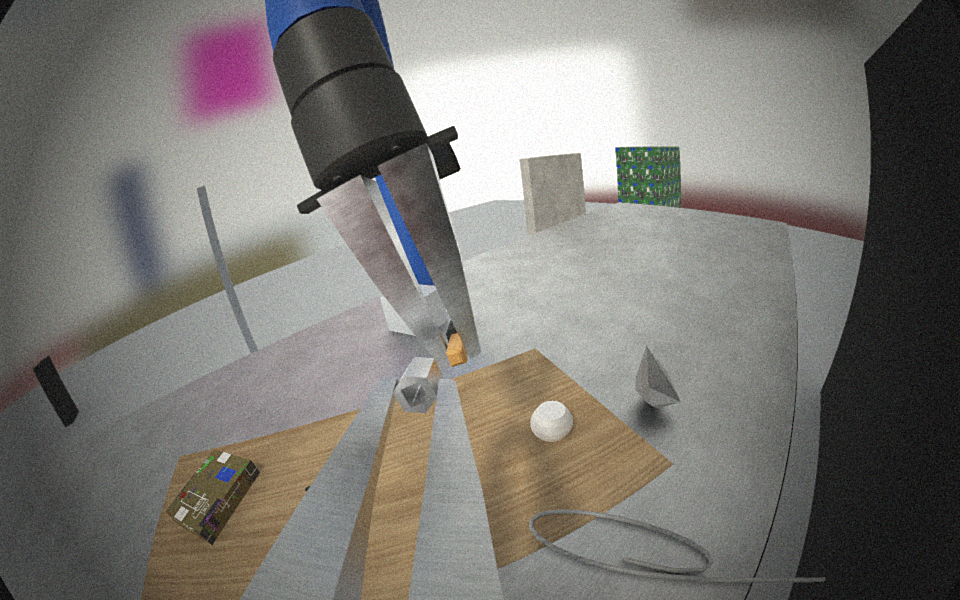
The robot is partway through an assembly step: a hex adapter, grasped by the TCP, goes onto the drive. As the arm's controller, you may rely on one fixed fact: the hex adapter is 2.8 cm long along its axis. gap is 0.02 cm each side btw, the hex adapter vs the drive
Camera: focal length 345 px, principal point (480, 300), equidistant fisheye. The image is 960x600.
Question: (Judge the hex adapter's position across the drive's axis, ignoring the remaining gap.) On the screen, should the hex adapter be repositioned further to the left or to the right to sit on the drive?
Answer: It should be repositioned further to the right.
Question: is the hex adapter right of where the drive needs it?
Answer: no
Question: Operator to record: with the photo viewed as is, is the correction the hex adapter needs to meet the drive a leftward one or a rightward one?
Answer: Rightward
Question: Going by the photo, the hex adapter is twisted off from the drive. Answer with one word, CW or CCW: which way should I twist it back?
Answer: CW
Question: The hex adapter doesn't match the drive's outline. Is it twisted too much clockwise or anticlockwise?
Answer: anticlockwise
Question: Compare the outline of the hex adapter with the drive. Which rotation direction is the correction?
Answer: Clockwise
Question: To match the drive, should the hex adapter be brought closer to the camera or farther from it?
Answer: Closer
